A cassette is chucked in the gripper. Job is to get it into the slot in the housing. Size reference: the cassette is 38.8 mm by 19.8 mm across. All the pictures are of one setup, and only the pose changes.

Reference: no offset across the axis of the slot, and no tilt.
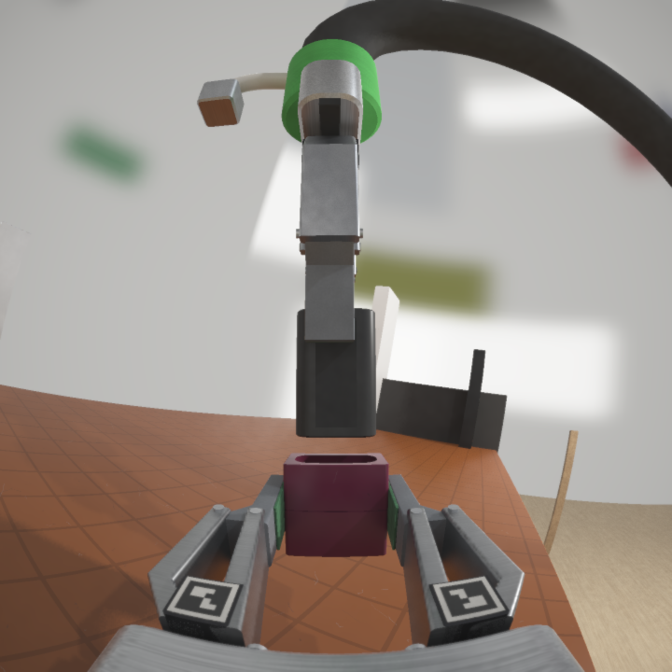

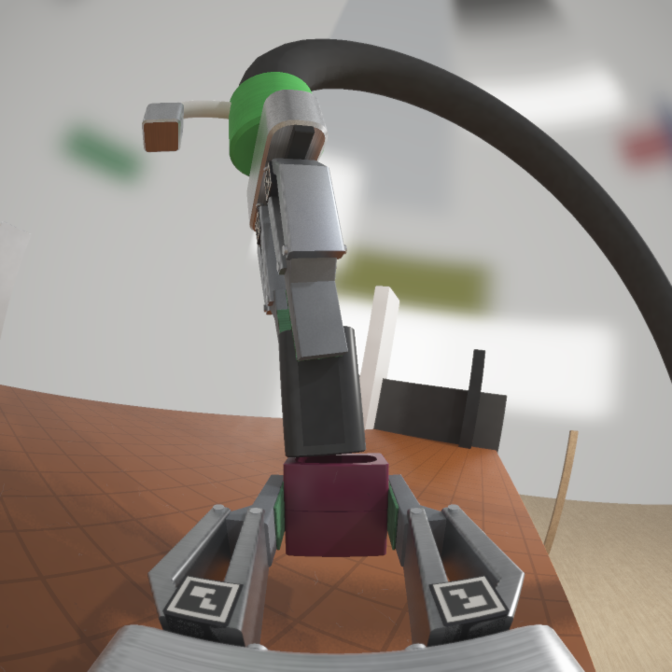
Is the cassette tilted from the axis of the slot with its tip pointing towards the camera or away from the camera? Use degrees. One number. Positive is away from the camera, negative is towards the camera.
-6.6
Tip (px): [325, 454]
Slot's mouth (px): [336, 458]
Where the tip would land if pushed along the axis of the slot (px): [325, 459]

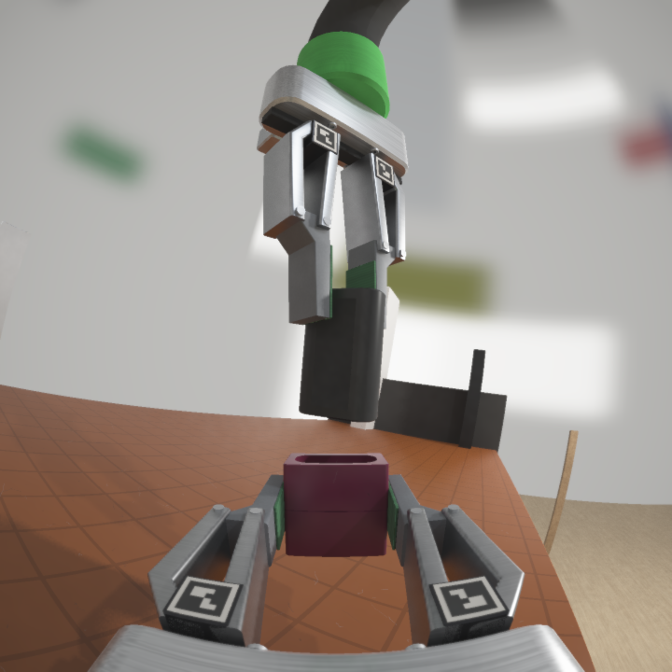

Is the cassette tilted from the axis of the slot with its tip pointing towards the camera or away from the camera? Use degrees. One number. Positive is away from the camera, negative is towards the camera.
+4.3
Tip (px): [337, 416]
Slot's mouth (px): [336, 458]
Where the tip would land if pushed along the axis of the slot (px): [337, 458]

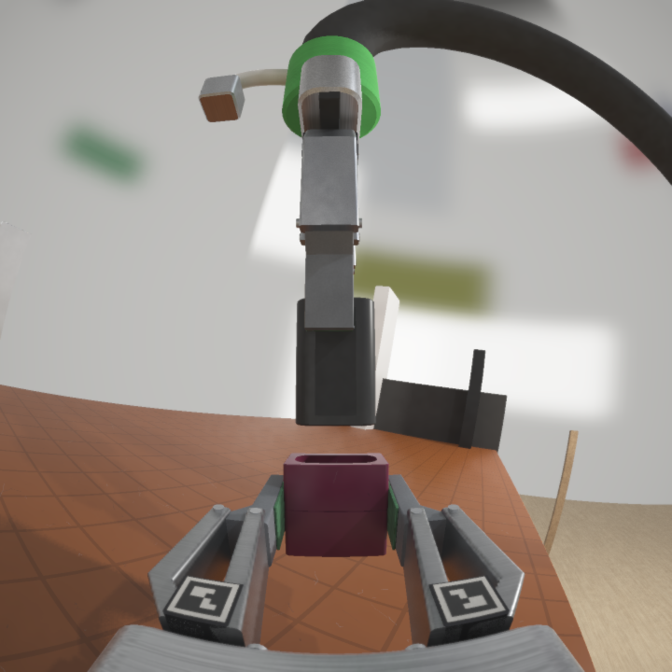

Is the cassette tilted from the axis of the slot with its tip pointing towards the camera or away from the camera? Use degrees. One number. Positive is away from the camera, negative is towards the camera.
-0.1
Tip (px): [335, 424]
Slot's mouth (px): [336, 458]
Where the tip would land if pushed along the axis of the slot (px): [335, 458]

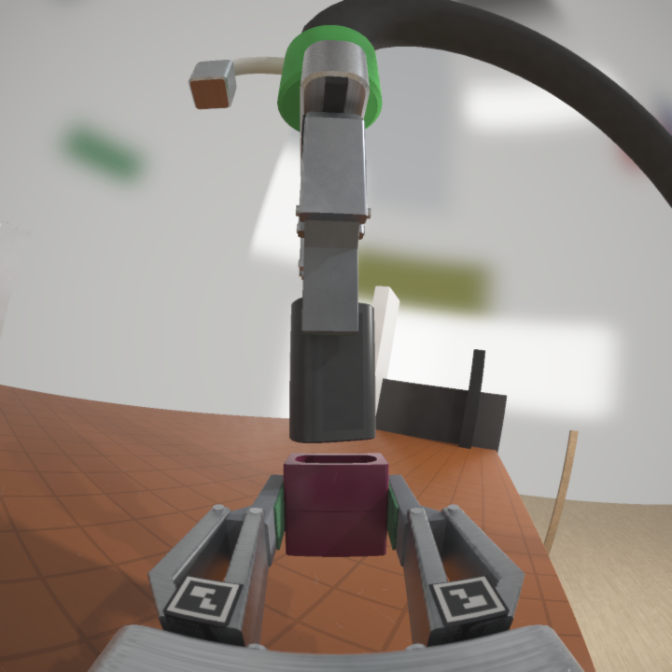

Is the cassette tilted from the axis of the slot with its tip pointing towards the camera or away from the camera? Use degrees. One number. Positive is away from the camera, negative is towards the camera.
-0.9
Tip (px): [333, 439]
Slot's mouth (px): [336, 458]
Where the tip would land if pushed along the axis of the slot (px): [333, 465]

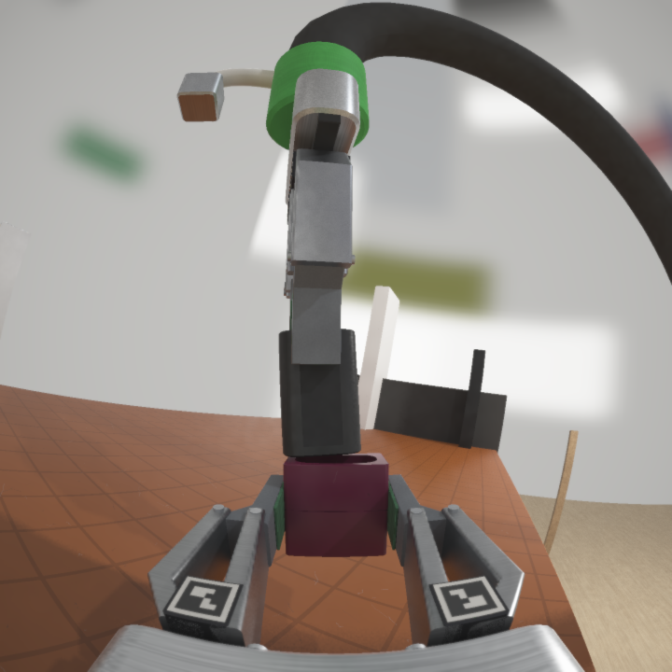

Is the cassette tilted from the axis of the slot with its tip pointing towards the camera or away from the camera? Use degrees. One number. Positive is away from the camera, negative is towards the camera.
-0.2
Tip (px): [322, 452]
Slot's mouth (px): [336, 458]
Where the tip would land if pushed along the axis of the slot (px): [322, 457]

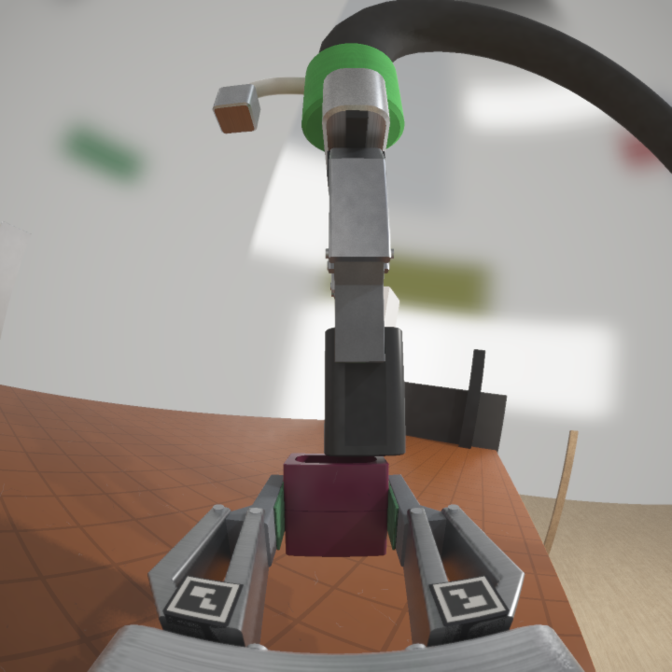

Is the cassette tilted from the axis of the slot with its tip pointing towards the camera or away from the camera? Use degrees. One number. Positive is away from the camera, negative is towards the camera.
-4.6
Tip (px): [364, 454]
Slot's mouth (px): [336, 458]
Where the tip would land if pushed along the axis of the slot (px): [364, 459]

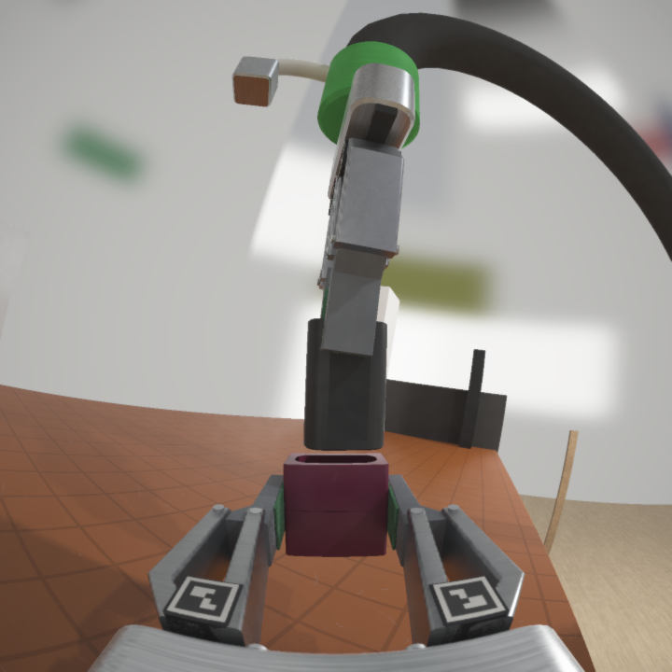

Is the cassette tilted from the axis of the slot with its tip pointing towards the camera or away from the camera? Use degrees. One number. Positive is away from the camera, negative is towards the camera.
+3.2
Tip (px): [343, 446]
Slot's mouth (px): [336, 458]
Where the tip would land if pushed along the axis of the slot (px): [343, 458]
